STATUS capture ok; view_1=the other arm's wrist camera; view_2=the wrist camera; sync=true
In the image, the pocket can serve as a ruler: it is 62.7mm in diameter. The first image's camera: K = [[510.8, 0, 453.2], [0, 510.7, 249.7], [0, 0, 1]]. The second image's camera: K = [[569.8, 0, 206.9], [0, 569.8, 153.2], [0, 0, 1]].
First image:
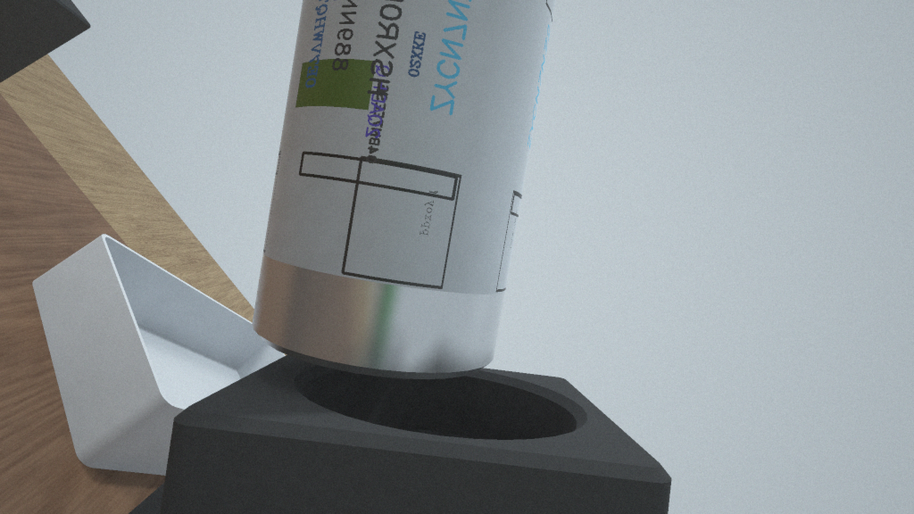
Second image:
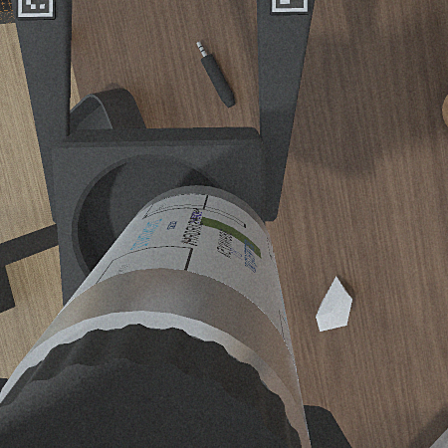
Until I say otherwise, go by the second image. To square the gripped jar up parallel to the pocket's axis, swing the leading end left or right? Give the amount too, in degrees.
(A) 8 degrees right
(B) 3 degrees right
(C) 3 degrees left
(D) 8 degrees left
C
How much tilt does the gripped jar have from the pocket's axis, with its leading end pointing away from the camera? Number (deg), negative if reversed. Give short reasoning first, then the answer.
If it were straight, the gripped jar would be seen about 22° from end-on
It's seen about 18° from end-on
Its back end leans 22 - 18 = 4° closer to the camera, so its leading end points farther from the camera
=> 4
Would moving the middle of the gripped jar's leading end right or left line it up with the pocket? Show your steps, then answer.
Leading end at [198, 258], pocket at [154, 236]
Gap along the axis ≈ 8.0 mm
Pushed straight in, it lands at [198, 251]
Its miss has a component of 46.0 px right
Scale that way ≈ 2.5 px/mm
Offset = 46.0 / 2.5 = 18.4 mm
=> Left
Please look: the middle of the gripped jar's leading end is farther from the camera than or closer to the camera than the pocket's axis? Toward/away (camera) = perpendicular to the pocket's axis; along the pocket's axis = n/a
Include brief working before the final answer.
The second image: leading end at [198, 258], pocket at [154, 236]
The first image: leading end at [376, 343], pocket at [441, 390]
Let g be the gap along the axis, d the offset away from the second image's camera, and s the offset to the right in the second image
s ≈ 18.4 mm
In the second image it looks 3.6 mm out along the axis: 0.35 g + 0.93 d - 0.11 s = 3.6
In the first image it looks 9.2 mm out along the axis: 0.98 g + 0.22 d + 0.04 s = 9.2
Solving: g = 8.0 mm, d = 3.1 mm
=> Farther
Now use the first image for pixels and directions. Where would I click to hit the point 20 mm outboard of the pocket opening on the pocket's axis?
[452, 305]
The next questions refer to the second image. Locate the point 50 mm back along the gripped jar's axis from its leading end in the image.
[185, 310]
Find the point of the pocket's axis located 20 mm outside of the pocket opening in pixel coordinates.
[148, 254]
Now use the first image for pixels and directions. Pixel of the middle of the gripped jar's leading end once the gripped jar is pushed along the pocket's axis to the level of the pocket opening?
[371, 375]
